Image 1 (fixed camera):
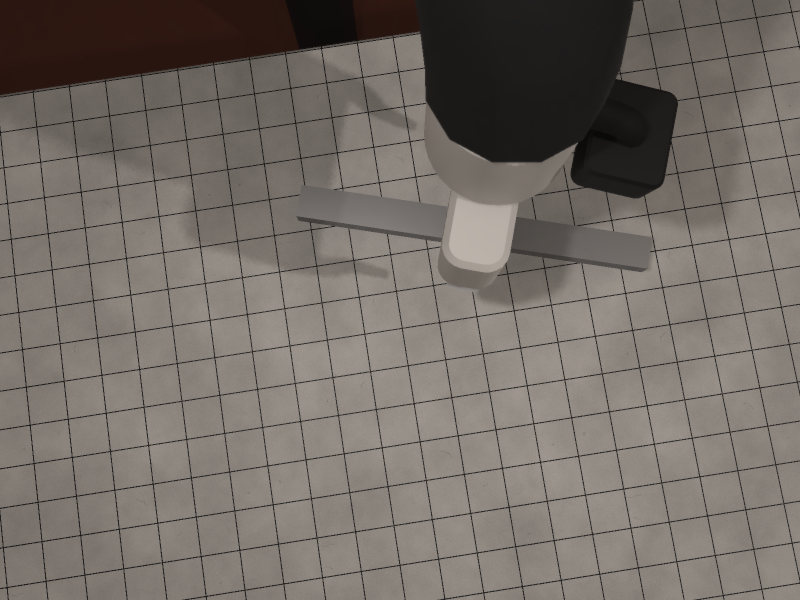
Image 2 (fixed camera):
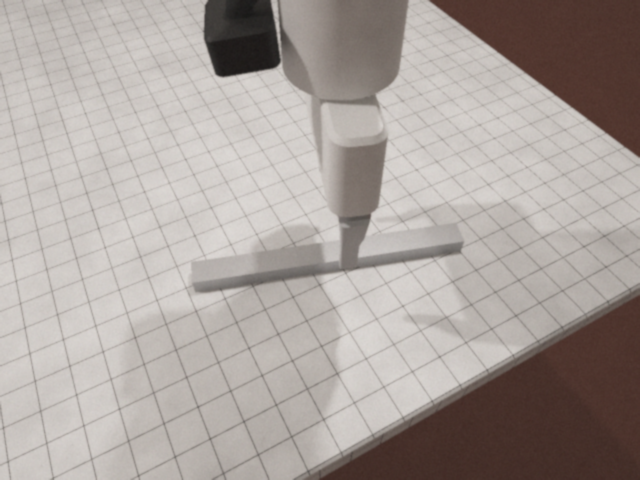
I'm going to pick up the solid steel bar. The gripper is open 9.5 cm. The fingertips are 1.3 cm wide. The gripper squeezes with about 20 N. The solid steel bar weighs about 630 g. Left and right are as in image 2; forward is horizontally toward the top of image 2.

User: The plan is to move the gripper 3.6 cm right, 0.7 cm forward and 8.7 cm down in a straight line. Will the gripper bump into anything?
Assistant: Yes.
